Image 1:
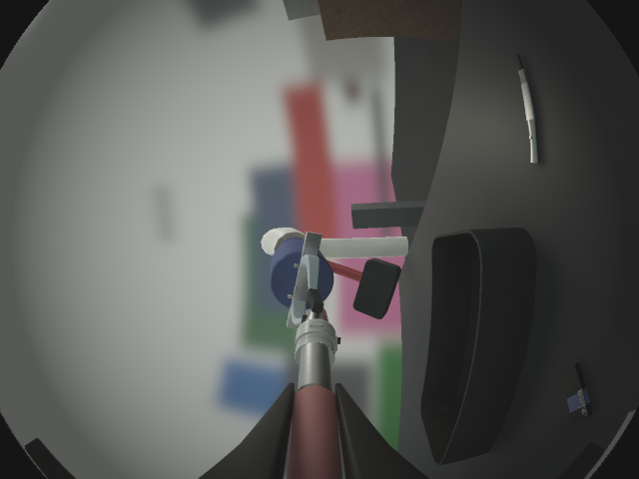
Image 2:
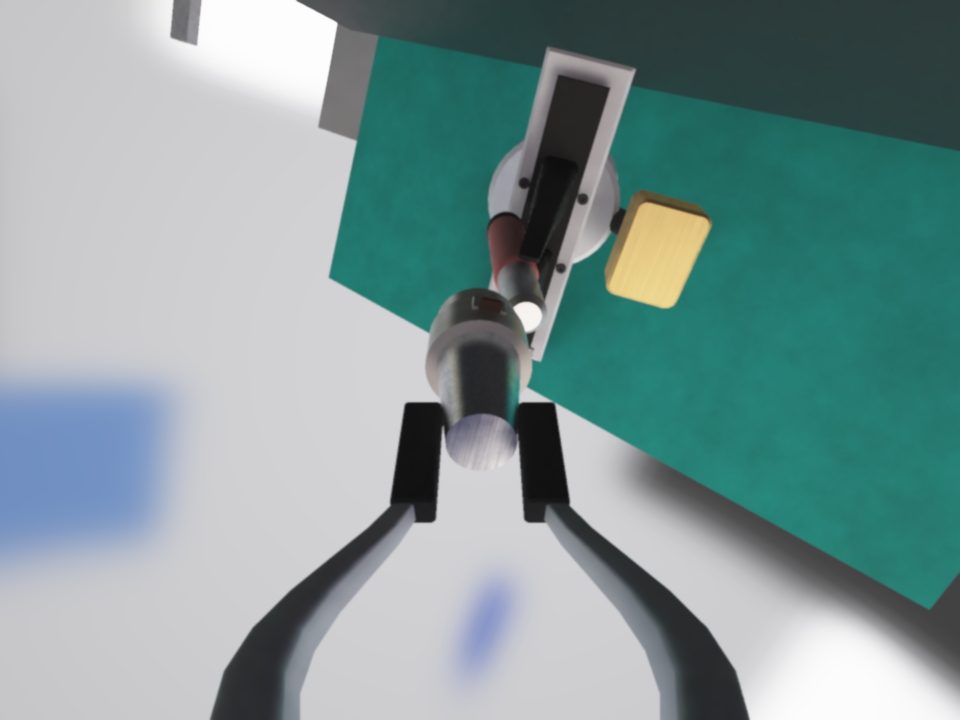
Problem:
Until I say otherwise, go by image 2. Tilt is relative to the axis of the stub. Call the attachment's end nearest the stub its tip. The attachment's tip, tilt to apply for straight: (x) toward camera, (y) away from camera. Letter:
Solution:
x

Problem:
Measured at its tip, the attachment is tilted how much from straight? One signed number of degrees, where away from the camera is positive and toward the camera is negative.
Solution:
+2°

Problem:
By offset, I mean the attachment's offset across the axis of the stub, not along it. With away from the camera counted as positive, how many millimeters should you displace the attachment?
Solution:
5 mm

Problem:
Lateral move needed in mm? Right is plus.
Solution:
14 mm

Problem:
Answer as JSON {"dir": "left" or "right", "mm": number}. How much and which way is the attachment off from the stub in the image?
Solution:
{"dir": "left", "mm": 14}

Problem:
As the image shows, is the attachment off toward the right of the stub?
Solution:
No
